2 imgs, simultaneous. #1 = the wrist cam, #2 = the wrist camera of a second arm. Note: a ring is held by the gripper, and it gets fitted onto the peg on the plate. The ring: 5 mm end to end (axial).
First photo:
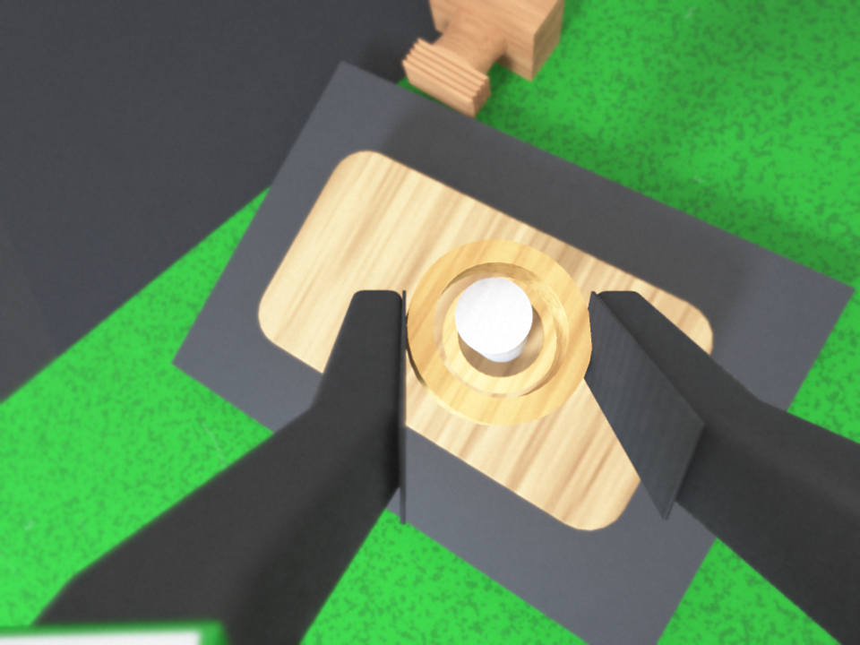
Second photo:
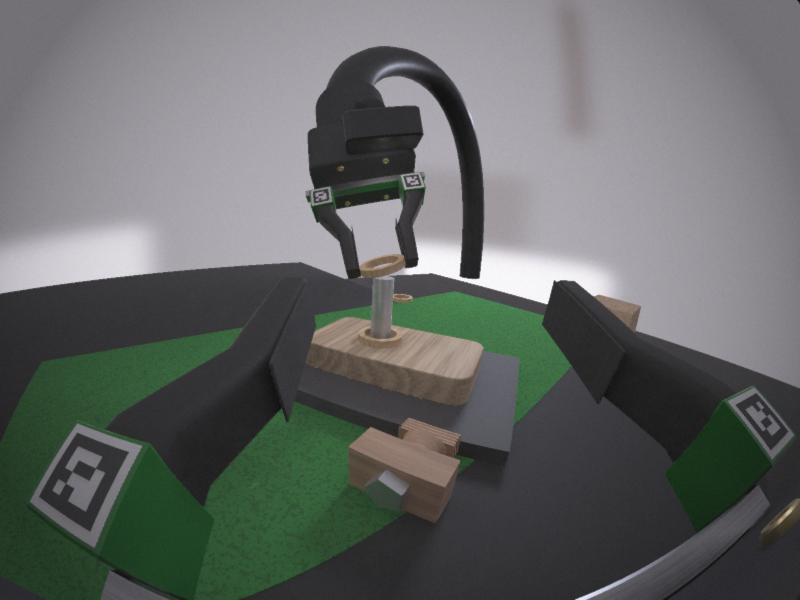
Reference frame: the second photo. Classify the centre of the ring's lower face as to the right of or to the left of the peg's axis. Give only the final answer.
Left
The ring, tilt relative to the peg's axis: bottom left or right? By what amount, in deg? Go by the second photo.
Right, 17°
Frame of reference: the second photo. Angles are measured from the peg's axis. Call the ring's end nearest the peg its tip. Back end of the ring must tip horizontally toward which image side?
Right
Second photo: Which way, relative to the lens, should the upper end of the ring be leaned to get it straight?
Away from the lens
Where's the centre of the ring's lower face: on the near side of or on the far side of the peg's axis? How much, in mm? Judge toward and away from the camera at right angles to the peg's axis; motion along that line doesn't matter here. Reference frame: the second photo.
Far side, 4 mm
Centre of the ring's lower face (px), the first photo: (493, 334)
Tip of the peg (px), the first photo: (493, 315)
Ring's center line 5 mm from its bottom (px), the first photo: (501, 328)
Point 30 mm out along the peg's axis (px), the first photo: (481, 283)
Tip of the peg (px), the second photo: (383, 277)
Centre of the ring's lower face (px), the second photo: (383, 269)
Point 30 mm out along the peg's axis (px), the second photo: (386, 233)
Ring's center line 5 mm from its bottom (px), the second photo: (381, 262)
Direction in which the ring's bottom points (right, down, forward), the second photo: [0.23, 0.89, 0.39]
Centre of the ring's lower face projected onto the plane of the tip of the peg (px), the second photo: (382, 276)
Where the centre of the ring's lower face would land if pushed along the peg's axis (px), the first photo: (495, 337)
